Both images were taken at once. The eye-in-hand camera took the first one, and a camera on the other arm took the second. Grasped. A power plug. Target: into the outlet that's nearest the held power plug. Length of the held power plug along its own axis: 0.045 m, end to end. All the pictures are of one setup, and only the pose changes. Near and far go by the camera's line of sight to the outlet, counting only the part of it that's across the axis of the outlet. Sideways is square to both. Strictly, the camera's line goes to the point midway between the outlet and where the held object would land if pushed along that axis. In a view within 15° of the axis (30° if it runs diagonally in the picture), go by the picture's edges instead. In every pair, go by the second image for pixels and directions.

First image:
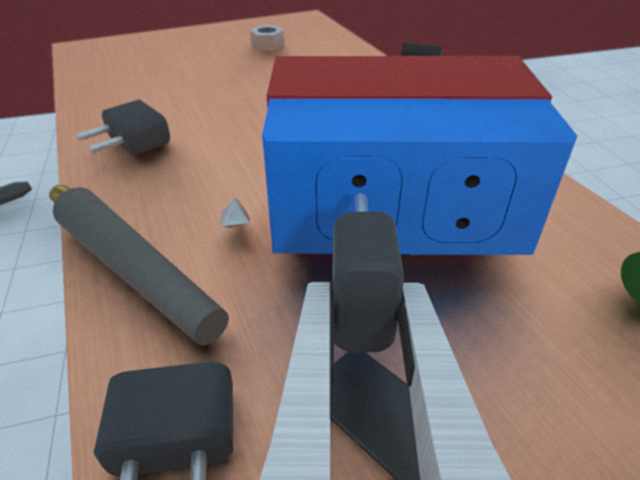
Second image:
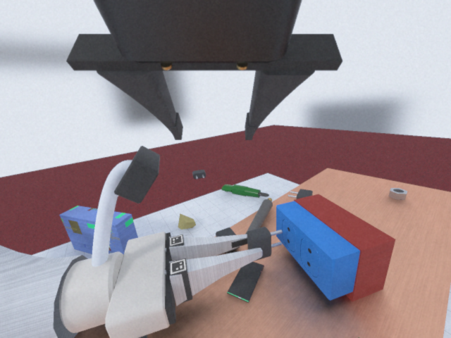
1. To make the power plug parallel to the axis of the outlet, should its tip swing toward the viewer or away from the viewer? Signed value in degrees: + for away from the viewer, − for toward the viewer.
0

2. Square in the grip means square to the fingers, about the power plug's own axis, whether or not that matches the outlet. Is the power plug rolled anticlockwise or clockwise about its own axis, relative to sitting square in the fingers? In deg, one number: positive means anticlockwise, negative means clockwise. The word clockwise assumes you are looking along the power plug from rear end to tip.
0
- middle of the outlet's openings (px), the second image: (288, 235)
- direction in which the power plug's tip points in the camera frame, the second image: [0.96, -0.17, 0.23]

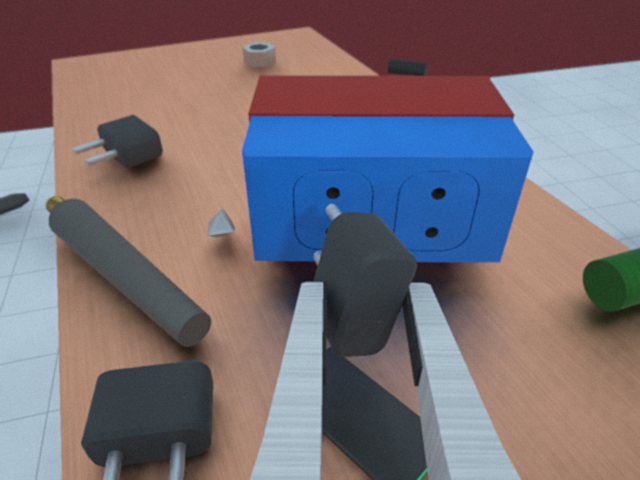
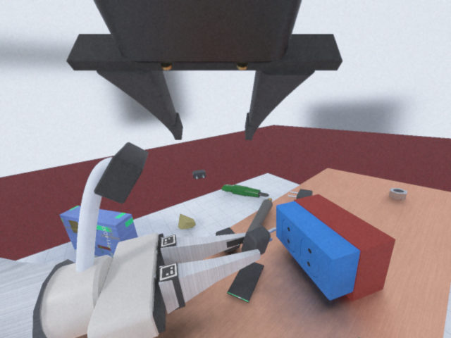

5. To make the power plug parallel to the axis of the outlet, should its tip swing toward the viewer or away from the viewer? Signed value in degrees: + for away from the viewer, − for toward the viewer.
-18

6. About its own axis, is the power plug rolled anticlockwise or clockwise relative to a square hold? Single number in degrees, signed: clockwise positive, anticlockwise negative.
14
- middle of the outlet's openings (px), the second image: (288, 235)
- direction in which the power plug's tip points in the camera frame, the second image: [0.82, -0.17, 0.55]

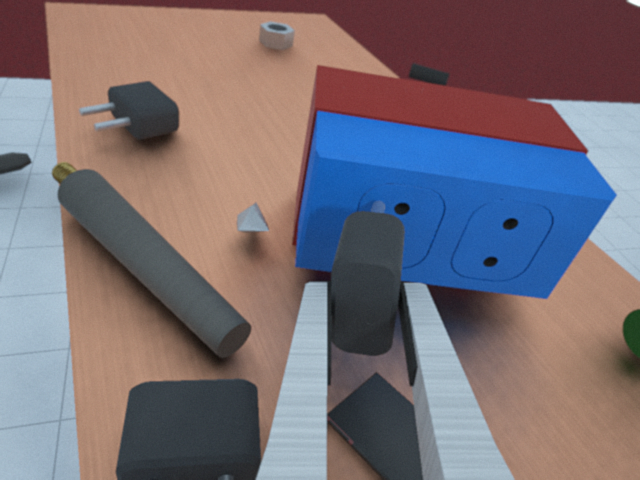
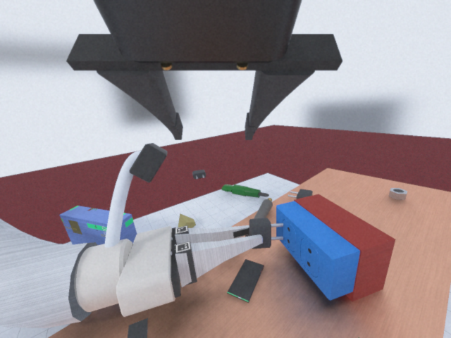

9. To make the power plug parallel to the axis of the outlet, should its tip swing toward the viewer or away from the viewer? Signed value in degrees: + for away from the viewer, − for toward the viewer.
5

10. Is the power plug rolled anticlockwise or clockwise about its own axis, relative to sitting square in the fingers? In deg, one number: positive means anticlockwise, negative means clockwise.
0
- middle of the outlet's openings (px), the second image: (288, 235)
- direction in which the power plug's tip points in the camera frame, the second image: [1.00, -0.05, 0.08]

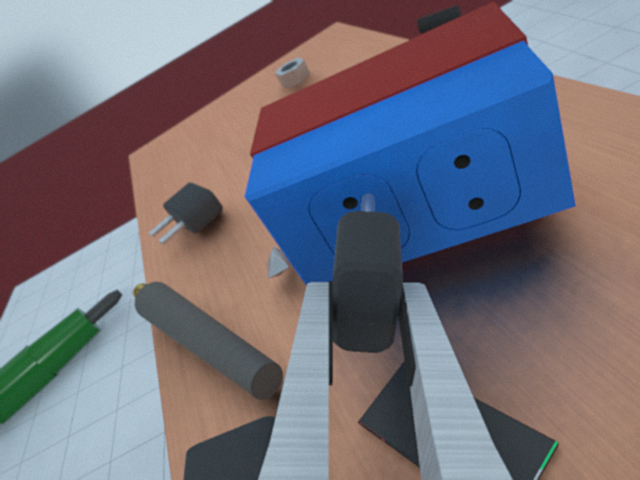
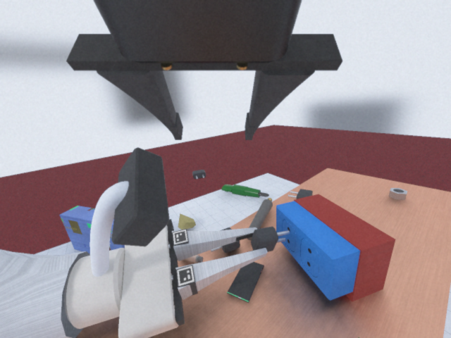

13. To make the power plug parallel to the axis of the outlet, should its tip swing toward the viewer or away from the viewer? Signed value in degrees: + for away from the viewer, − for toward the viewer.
1

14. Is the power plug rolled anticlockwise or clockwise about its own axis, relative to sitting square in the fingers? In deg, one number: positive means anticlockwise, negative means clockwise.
0
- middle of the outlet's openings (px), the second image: (288, 235)
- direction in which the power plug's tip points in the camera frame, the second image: [0.98, -0.12, 0.18]

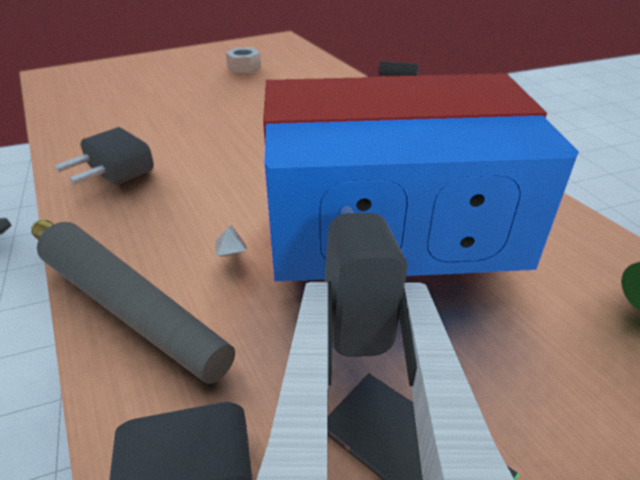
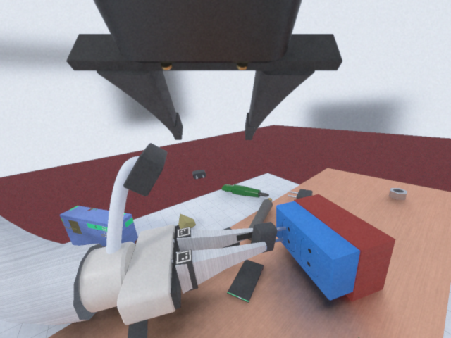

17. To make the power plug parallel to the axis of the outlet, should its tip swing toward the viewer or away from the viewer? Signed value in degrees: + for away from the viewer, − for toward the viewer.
-9

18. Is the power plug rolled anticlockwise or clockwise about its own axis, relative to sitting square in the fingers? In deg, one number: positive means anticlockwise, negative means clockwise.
-3
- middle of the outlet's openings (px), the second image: (288, 235)
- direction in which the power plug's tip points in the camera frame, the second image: [0.94, -0.05, 0.34]
